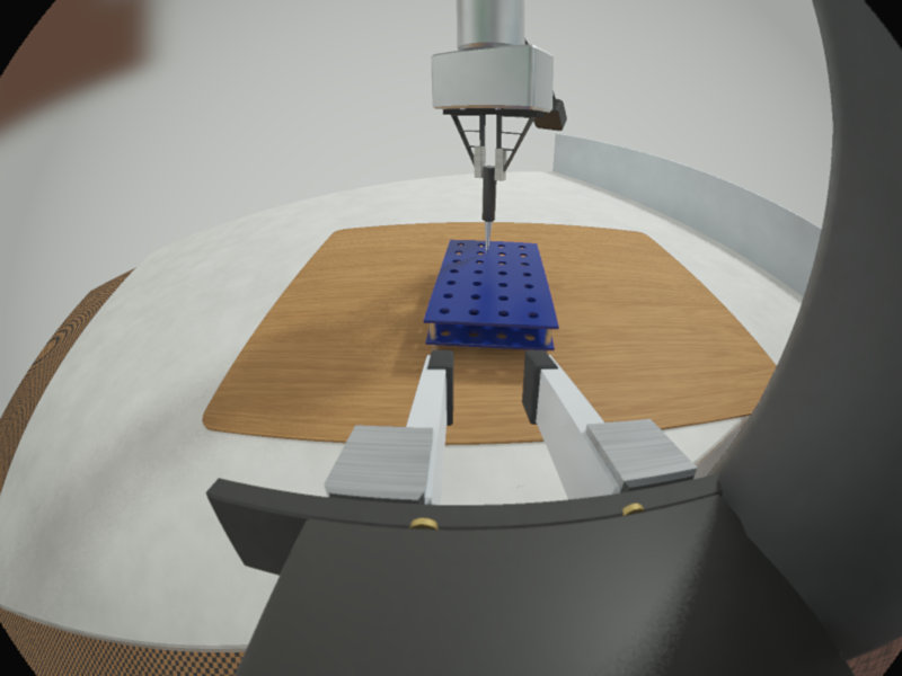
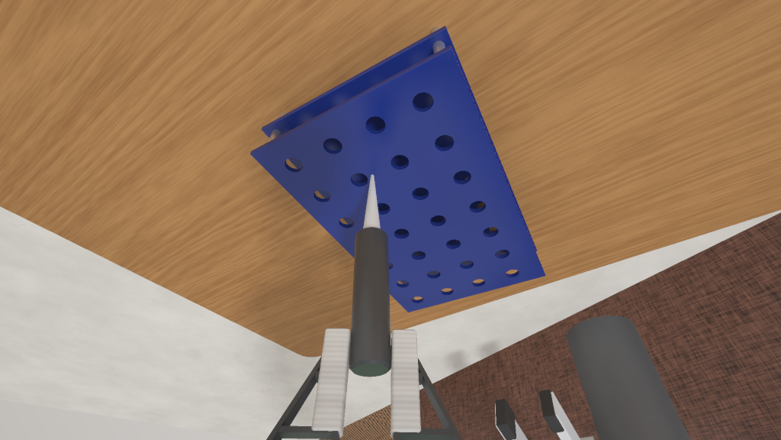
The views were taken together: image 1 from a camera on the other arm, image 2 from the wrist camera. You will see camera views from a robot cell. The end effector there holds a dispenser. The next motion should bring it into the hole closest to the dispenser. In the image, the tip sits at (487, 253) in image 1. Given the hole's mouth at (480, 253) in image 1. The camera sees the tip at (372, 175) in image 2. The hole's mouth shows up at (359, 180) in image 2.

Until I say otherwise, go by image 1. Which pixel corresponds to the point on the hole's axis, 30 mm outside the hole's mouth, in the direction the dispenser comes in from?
(480, 225)
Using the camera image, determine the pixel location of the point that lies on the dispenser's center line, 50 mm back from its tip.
(488, 207)
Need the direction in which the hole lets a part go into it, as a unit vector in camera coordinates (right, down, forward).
[0.01, 0.76, 0.64]
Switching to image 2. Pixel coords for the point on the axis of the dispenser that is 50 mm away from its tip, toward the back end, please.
(371, 261)
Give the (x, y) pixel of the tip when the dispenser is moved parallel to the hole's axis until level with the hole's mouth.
(372, 175)
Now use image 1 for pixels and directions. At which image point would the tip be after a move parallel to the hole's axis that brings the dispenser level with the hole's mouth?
(487, 253)
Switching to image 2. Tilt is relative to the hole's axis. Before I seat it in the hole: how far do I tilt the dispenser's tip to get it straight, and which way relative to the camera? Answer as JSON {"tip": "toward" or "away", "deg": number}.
{"tip": "away", "deg": 2.2}
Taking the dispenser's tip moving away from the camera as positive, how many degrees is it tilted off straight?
-2.2°
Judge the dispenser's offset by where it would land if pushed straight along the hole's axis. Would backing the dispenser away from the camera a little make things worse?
No
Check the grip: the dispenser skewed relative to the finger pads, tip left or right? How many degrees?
Left, 2.1 degrees
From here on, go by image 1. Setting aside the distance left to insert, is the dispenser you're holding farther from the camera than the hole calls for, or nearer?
Nearer
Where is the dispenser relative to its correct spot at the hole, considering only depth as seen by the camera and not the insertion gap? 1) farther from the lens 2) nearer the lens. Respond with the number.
2
